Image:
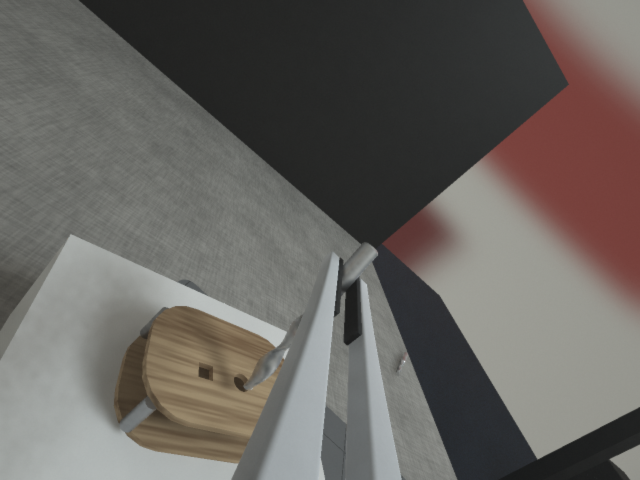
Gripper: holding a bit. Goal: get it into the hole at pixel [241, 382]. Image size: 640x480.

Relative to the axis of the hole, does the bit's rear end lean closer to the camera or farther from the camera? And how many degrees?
Farther, 20°
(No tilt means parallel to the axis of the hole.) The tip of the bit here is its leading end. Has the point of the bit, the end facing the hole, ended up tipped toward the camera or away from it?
Toward the camera
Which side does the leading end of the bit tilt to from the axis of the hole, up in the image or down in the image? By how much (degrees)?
Down, 9°
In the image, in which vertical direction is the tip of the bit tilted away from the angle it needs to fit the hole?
Down
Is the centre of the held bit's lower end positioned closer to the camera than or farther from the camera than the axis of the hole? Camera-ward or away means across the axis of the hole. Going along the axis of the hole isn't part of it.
Closer
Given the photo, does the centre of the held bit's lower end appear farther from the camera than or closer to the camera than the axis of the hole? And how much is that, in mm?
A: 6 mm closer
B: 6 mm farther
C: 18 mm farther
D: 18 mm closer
A
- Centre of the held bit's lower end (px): (248, 386)
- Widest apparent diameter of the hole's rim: 20 px
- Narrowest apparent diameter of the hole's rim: 14 px
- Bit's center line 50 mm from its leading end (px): (339, 283)
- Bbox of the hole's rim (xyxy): [234, 373, 249, 391]
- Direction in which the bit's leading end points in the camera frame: [-0.67, 0.74, -0.06]
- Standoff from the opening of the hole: 7 mm
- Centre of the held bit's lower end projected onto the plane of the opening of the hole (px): (236, 396)
